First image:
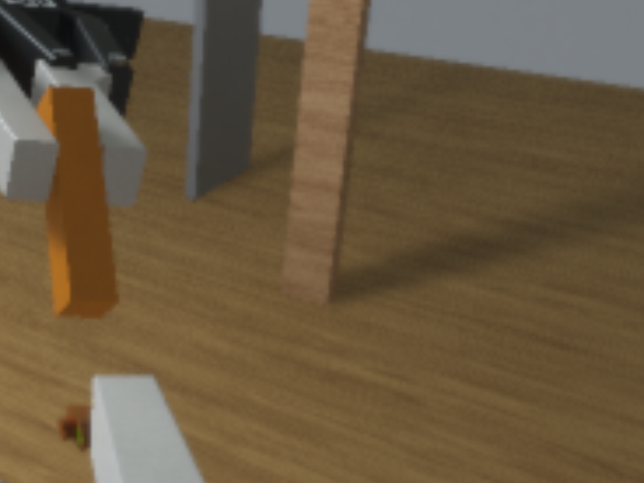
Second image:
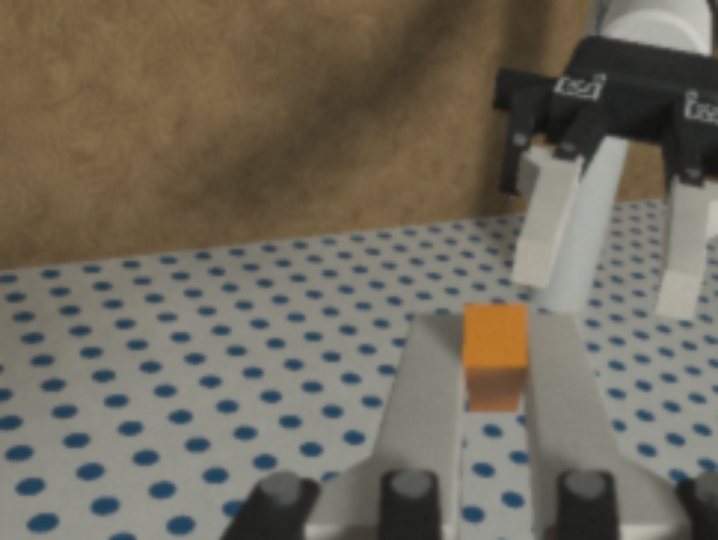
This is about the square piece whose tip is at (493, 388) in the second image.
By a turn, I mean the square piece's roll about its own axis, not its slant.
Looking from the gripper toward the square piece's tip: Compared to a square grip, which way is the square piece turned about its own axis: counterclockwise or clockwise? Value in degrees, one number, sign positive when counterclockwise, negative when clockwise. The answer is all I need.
0.0
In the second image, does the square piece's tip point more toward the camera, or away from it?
away
